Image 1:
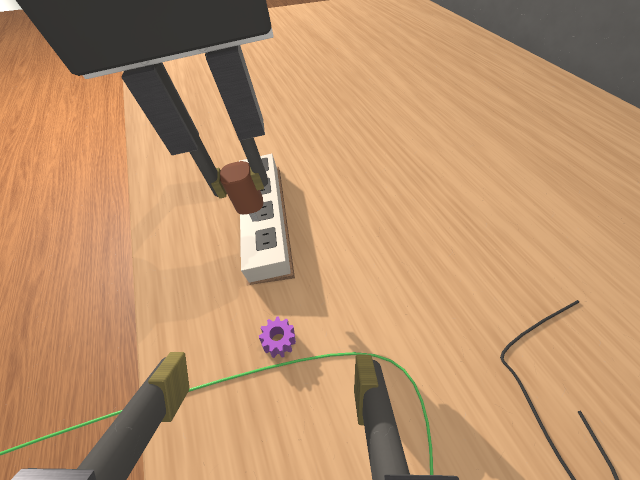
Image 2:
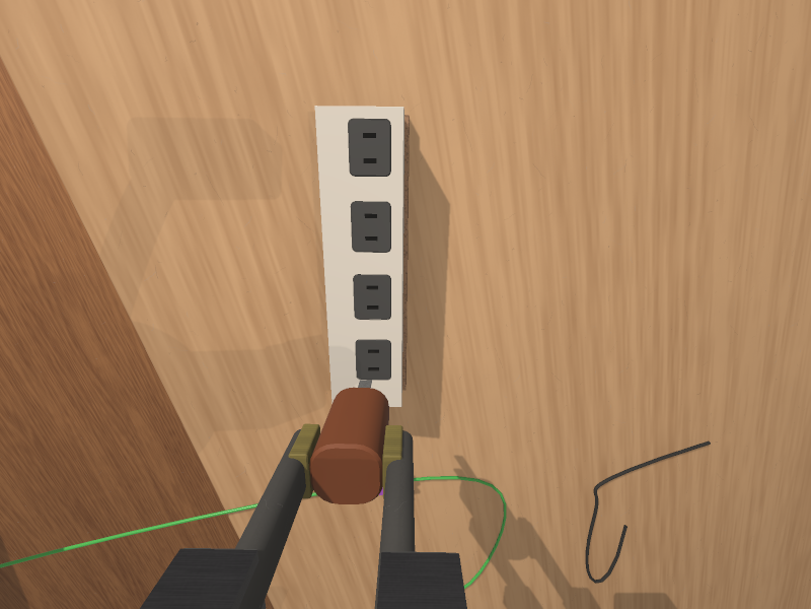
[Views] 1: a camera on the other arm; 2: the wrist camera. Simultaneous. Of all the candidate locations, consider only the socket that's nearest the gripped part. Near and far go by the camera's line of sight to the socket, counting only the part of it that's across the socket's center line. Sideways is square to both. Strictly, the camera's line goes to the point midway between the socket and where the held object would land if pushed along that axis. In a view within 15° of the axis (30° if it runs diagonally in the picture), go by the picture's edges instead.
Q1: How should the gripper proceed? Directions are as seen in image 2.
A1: It's lined up and straight, so push it straight in.
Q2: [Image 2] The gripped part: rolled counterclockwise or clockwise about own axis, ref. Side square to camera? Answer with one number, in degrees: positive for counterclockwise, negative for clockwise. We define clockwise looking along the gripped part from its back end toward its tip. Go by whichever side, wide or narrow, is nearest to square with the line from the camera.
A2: 13.1
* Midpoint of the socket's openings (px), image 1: [265, 238]
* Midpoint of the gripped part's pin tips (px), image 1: [255, 216]
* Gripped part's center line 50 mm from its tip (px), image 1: [238, 179]
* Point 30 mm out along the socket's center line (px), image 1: [257, 221]
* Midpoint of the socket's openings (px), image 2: [373, 360]
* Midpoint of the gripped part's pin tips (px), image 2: [366, 391]
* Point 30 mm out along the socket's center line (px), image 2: [368, 383]
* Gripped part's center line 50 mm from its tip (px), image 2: [350, 459]
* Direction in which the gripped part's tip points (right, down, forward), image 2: [0.01, -0.27, 0.96]
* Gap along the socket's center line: 38.5 mm
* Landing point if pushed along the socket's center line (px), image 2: [373, 360]
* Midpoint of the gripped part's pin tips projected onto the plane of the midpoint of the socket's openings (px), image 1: [265, 238]
